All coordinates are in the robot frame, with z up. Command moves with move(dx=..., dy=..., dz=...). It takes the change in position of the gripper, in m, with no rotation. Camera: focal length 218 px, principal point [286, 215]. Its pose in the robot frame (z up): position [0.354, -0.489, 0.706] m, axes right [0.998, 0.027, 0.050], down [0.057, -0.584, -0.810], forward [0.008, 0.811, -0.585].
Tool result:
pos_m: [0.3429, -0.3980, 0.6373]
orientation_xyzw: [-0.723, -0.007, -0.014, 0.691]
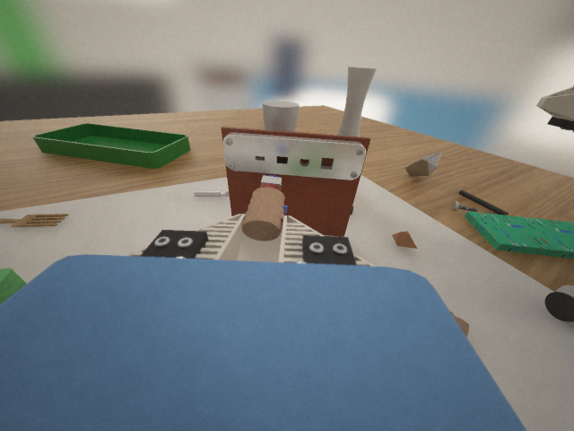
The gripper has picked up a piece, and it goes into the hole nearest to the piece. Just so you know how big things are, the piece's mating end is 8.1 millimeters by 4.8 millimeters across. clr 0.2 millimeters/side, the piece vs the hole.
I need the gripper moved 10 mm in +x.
move(dx=0.0100, dy=0.0000, dz=0.0000)
